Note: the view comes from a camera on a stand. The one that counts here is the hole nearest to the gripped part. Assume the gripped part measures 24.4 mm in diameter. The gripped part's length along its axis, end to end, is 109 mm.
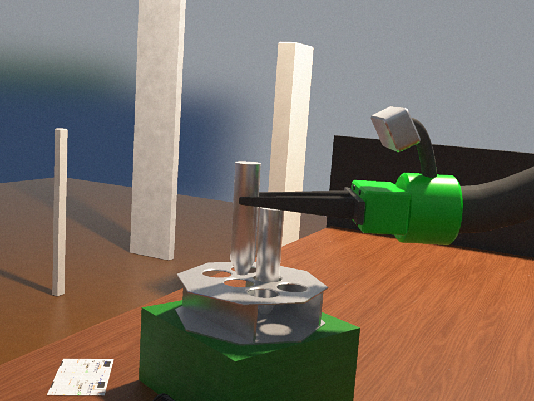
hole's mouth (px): (238, 282)
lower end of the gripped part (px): (241, 273)
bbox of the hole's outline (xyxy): [223, 278, 253, 286]
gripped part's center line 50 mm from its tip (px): (244, 223)
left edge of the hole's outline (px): (223, 281)
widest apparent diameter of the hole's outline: 30 px
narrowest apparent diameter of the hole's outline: 9 px
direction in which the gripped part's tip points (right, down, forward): [-0.06, 0.99, 0.16]
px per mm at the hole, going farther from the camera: 0.3
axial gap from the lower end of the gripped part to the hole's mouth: 9.2 mm
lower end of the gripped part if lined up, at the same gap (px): (239, 273)
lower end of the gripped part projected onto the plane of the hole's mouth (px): (241, 283)

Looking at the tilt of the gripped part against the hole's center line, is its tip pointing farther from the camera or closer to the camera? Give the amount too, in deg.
0.0°

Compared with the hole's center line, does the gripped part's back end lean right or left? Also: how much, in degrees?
left, 0.4°

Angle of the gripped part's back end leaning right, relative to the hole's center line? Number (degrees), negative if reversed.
-0.4

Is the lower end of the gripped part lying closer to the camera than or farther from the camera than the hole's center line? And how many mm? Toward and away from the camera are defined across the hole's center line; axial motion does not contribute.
Can't tell exactly from this view: somewhere between 11.0 mm closer and 4.0 mm farther. I'd look again from closer, or from another side.
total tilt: 0.4°
